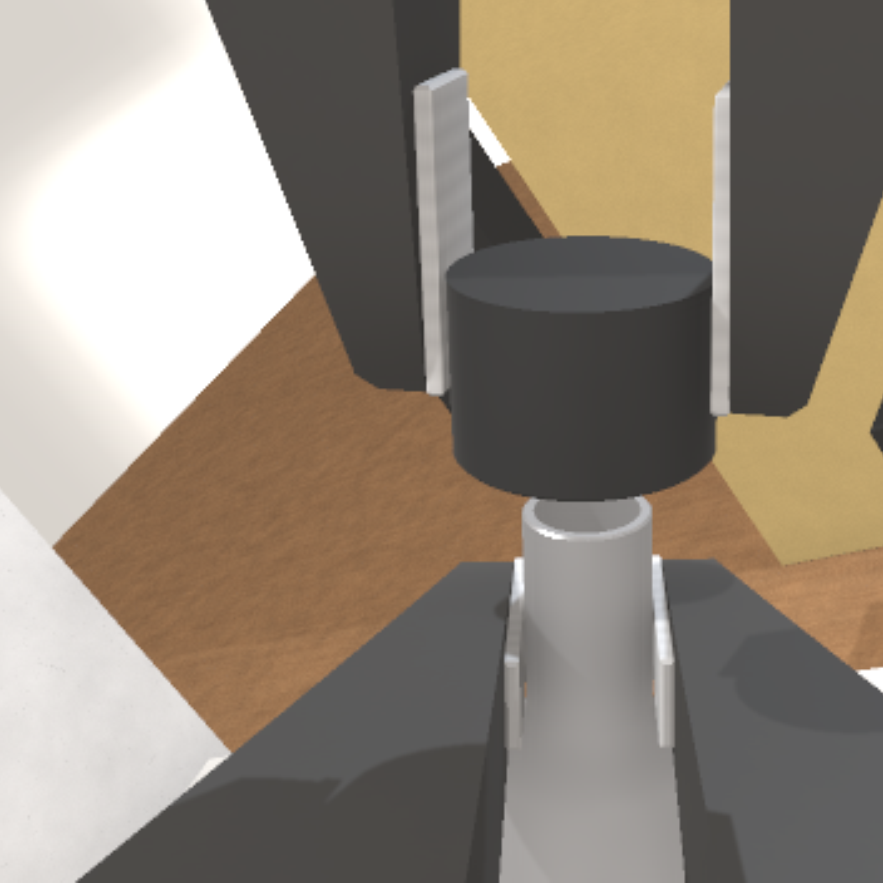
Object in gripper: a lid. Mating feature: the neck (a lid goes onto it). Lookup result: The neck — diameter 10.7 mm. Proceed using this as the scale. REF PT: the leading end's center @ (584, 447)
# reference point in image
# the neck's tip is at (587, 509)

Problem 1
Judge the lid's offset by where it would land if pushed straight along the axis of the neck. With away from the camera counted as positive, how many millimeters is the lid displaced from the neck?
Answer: -22 mm
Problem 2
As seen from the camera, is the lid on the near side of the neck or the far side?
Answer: near
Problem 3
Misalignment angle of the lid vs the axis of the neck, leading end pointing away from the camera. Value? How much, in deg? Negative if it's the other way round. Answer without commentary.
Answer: 0
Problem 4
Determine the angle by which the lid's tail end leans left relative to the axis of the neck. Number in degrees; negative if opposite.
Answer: 0
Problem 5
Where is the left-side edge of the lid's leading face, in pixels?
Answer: (453, 449)
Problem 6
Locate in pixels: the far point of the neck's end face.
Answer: (586, 481)
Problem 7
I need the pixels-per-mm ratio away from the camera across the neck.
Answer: 5.3
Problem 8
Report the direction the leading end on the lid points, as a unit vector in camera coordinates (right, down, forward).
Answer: [0.01, 0.96, 0.29]
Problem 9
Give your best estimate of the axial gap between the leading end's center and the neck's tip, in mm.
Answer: 15 mm
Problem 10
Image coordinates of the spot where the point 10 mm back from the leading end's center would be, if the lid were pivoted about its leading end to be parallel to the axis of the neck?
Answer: (582, 298)
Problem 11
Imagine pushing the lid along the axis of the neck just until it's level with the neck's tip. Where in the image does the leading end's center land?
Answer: (587, 653)
